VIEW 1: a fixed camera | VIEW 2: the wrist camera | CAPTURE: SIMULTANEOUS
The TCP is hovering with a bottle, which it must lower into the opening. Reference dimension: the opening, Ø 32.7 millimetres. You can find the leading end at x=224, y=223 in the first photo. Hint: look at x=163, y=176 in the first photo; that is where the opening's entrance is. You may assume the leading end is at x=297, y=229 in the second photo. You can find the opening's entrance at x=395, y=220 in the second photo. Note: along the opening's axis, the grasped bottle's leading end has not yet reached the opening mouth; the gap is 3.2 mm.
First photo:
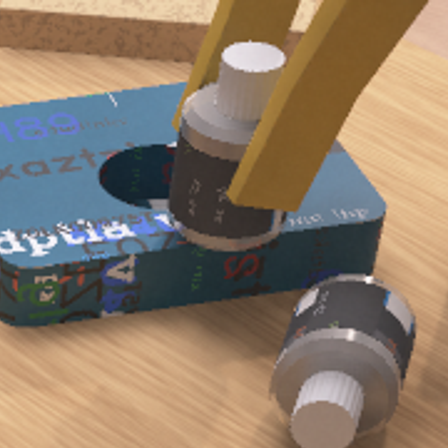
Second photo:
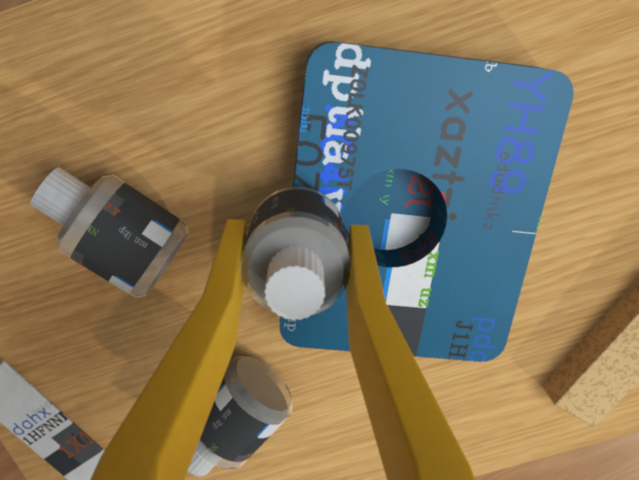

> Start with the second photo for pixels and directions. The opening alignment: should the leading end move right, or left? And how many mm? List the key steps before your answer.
Leading end at x=297, y=229, opening at x=395, y=220
Gap along the axis ≈ 3.2 mm
Pushed straight in, it lands at x=297, y=225
Its miss has a component of 96.3 px left
Scale that way ≈ 3.19 px/mm
Offset = 96.3 / 3.19 = 30.2 mm
Answer: Right, 30.2 mm
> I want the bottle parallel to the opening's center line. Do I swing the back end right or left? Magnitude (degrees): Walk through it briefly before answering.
Leading end at x=297, y=229
30 mm back along its center line: x=295, y=270
If it were straight, that would be at x=298, y=269
The difference has a component of 2.6 px left
At about 3.86 px/mm, that's 2.6 / 3.86 = 0.7 mm
Its back end leans asin(0.7 / 30) = 1° that way, so its leading end points right
Answer: Right, 1°
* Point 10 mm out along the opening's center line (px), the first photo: x=167, y=140
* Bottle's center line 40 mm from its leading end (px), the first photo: x=251, y=69
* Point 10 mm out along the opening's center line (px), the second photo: x=401, y=230
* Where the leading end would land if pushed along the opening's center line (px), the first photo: x=222, y=235
